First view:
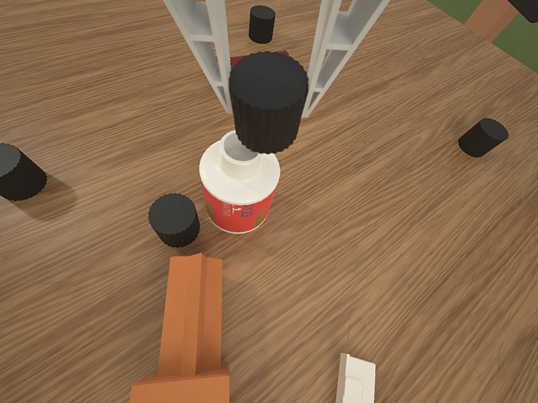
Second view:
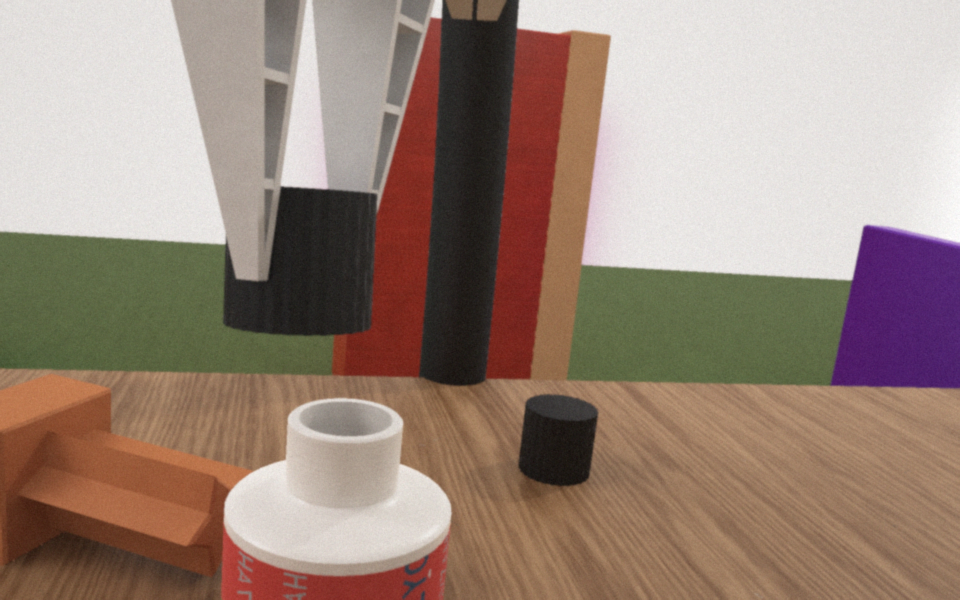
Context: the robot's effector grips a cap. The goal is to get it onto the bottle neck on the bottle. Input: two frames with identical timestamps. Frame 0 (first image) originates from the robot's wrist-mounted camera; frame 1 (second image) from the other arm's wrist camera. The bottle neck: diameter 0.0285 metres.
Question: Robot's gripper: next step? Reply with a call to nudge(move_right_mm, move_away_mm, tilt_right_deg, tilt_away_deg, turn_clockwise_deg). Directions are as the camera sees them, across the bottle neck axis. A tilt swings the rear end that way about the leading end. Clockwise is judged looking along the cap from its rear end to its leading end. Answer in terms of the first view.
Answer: nudge(-12.7, 6.4, 6, 5, 0)
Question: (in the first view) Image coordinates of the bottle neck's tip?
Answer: (242, 146)
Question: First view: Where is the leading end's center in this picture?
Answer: (266, 127)
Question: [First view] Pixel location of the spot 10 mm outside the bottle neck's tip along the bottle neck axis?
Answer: (243, 135)
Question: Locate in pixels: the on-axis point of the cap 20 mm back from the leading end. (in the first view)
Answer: (268, 99)
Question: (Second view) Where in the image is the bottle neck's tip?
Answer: (346, 417)
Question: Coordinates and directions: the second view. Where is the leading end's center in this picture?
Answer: (298, 324)
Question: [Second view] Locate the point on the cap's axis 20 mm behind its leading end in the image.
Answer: (301, 239)
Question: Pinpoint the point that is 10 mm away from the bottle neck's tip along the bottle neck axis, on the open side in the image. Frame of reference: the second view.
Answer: (348, 380)
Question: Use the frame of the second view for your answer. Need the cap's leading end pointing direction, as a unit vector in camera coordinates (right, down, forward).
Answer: [-0.06, 0.99, 0.10]
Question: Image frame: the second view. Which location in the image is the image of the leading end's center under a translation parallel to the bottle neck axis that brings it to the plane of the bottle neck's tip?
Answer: (293, 426)
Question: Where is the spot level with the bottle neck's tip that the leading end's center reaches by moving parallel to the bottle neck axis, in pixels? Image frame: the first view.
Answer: (261, 157)
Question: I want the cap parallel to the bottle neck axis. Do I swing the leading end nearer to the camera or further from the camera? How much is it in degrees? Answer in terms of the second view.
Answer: 8° further
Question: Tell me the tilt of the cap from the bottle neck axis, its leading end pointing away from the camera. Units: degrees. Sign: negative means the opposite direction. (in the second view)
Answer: -8
